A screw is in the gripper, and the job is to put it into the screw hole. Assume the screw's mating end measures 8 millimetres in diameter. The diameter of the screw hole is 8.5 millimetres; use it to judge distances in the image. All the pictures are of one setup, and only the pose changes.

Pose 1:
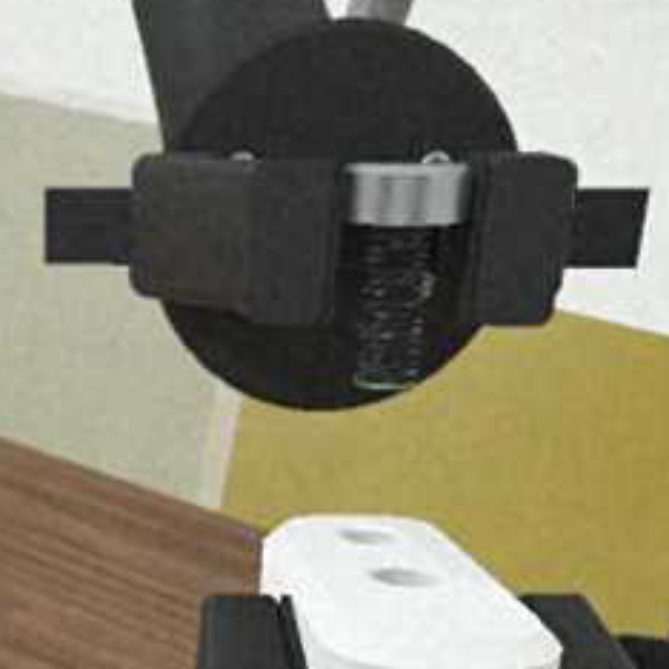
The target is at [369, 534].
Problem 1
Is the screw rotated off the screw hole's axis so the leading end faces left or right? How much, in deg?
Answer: 0 degrees
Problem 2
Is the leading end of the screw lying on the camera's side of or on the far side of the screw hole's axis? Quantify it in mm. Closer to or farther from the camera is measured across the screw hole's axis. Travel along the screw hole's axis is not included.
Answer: 0.0 mm
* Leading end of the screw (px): [383, 383]
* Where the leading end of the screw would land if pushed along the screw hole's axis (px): [368, 534]
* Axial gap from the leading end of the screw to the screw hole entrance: 20.1 mm

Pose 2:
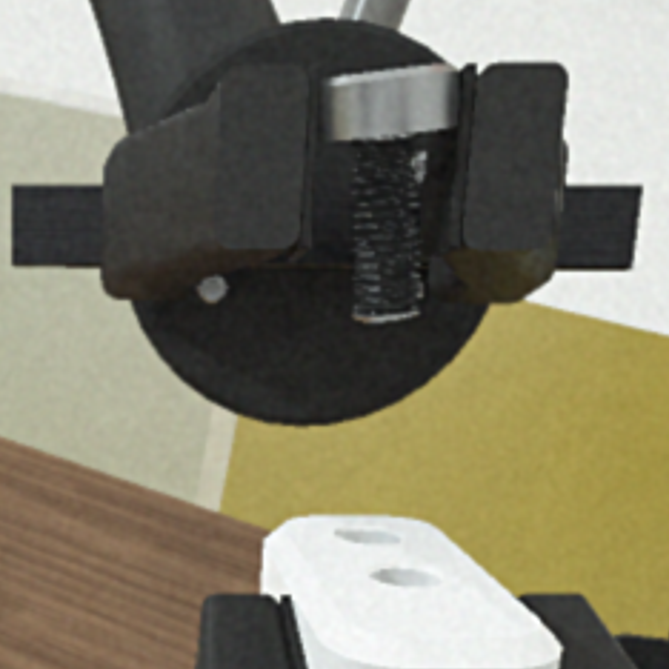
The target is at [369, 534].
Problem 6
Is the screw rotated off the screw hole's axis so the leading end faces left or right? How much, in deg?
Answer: Right, 5 degrees
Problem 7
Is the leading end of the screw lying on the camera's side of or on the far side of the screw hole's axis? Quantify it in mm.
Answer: Camera's side, 9.6 mm
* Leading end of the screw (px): [385, 315]
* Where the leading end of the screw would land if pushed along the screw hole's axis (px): [361, 554]
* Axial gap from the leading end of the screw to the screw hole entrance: 29.4 mm
